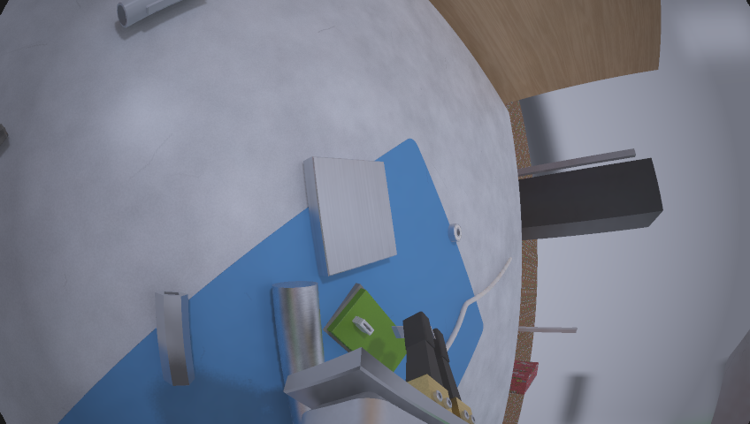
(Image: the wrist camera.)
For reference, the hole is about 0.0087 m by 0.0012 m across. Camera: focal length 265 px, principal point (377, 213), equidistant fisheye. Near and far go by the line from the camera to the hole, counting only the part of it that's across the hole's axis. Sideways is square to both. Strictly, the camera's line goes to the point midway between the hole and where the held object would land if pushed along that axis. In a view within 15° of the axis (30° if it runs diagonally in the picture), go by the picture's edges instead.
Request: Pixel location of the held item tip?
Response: (394, 332)
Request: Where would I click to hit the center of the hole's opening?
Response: (367, 327)
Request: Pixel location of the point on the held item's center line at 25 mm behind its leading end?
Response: (430, 332)
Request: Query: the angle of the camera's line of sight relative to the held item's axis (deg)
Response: 47°
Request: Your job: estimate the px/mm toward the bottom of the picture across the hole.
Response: 1.7
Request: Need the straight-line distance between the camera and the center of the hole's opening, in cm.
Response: 15.9 cm
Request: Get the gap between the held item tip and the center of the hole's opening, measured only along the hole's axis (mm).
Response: 13.7 mm
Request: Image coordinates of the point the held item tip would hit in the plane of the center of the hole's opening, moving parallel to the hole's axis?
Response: (377, 325)
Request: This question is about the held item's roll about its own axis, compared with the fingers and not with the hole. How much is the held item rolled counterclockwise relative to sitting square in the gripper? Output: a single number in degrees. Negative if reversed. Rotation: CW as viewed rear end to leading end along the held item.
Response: -24
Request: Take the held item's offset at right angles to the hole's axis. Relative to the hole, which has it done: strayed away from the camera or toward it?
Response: away
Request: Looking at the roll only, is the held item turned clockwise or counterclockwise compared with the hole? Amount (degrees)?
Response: clockwise, 24°
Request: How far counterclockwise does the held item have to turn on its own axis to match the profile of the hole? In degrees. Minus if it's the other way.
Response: 24
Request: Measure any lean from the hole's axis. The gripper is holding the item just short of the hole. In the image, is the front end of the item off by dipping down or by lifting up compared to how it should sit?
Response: down
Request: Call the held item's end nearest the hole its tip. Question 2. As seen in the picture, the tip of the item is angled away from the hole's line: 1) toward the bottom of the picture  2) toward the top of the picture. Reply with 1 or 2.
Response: 1
